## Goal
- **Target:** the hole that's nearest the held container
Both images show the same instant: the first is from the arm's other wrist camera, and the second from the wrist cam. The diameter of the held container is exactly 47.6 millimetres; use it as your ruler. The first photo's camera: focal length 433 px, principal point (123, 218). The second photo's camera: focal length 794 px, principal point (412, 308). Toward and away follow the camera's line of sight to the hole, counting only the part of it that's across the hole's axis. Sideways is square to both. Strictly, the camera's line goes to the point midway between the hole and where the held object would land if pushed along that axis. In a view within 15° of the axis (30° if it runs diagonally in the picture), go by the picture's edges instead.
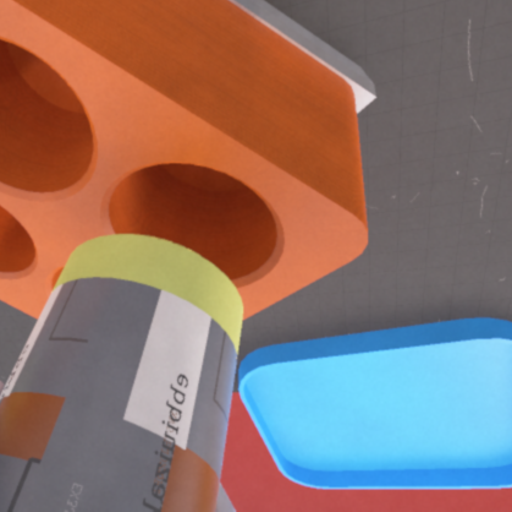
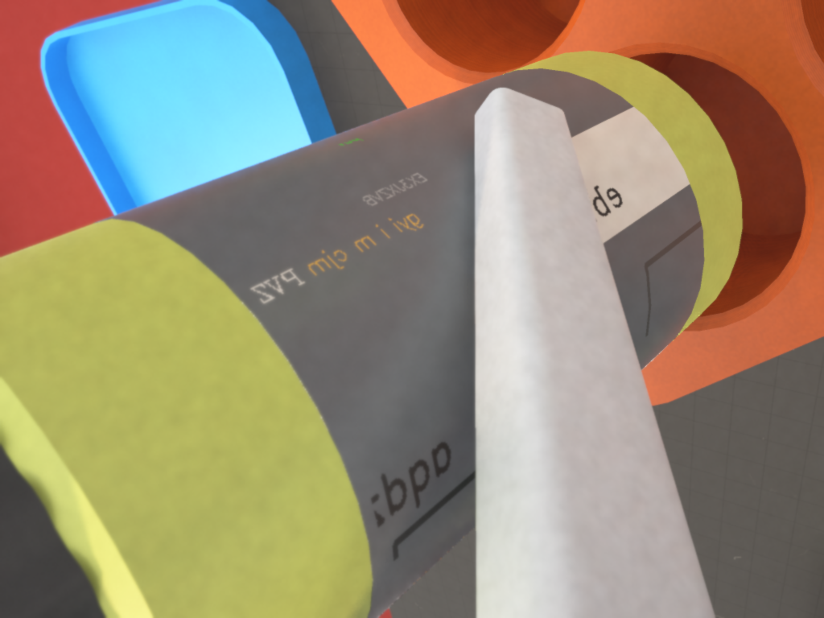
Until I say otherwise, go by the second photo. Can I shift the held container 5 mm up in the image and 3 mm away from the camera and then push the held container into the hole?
No. That move goes the wrong way. Move the held container 5 mm down in the image and 3 mm away from the camera. Then push it straight in.

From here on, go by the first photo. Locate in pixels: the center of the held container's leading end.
(152, 290)

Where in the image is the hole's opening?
(186, 234)

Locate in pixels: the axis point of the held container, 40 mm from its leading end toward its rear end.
(103, 446)

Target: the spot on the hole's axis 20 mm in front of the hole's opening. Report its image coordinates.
(171, 290)

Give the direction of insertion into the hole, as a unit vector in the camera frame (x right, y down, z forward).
[0.30, -0.70, 0.65]

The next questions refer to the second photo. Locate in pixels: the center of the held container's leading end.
(598, 201)

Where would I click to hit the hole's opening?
(656, 196)

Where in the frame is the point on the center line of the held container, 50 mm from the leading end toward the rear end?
(386, 331)

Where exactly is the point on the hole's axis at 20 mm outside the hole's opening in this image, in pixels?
(599, 234)

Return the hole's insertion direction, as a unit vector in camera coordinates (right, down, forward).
[0.66, -0.40, 0.63]

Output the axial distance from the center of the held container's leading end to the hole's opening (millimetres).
20 mm

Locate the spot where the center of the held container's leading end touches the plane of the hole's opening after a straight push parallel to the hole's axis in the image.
(655, 165)

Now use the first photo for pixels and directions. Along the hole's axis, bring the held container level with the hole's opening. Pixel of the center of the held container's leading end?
(169, 236)
